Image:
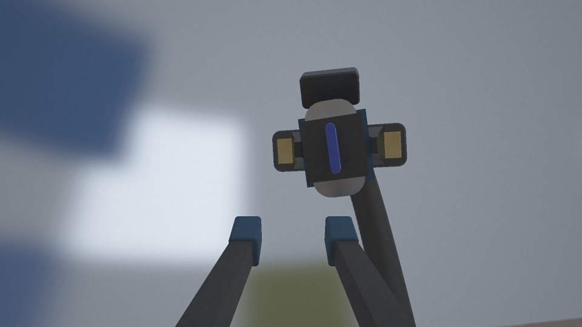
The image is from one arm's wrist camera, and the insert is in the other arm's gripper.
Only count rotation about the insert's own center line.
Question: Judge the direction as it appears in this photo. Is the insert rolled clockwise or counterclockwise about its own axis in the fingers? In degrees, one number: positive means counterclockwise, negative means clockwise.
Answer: 5
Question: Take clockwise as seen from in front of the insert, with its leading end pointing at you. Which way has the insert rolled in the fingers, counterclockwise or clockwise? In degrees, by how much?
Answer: Counterclockwise, 5°
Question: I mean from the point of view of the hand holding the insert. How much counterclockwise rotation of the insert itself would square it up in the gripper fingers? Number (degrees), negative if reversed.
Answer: 5
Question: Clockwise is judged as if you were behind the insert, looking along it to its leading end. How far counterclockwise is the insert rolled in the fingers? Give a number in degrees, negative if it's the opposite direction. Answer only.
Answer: -5
